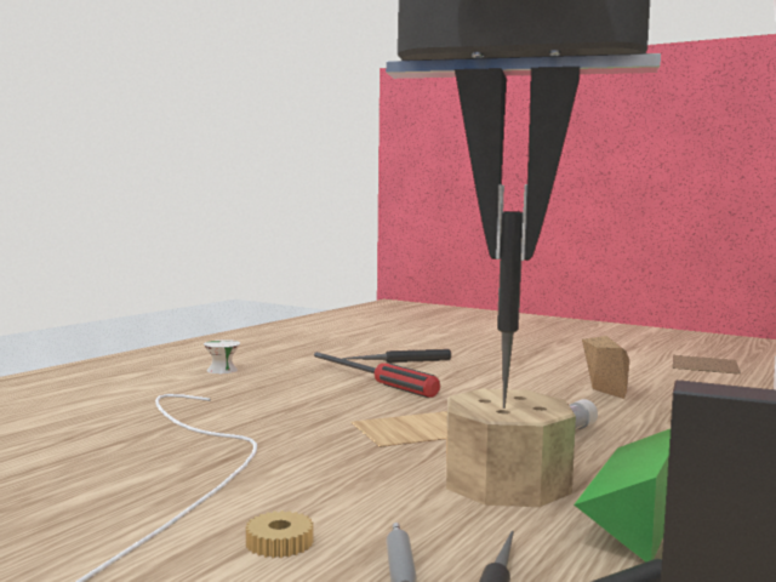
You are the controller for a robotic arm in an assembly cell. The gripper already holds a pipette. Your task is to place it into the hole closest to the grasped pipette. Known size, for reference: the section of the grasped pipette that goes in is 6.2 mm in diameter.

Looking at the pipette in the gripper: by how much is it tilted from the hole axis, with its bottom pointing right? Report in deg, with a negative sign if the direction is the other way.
-1

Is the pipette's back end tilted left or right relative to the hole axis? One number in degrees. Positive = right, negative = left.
1

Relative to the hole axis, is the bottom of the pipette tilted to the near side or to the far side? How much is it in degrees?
0°

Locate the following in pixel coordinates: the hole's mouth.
(503, 411)

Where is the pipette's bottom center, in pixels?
(504, 408)

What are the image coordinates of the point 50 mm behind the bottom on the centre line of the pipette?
(508, 307)

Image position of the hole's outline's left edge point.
(496, 411)

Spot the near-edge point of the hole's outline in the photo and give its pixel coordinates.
(503, 413)

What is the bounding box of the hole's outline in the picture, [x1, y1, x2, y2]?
[496, 409, 510, 414]

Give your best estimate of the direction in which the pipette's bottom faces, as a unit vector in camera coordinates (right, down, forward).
[-0.03, 0.99, 0.13]

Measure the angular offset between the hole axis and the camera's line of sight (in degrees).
74°

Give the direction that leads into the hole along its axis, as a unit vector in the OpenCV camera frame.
[-0.01, 0.99, 0.13]

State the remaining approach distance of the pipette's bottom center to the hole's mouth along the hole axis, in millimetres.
1.8 mm

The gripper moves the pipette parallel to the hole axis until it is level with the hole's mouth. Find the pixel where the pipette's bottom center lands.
(503, 411)

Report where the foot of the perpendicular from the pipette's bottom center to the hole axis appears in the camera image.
(503, 408)
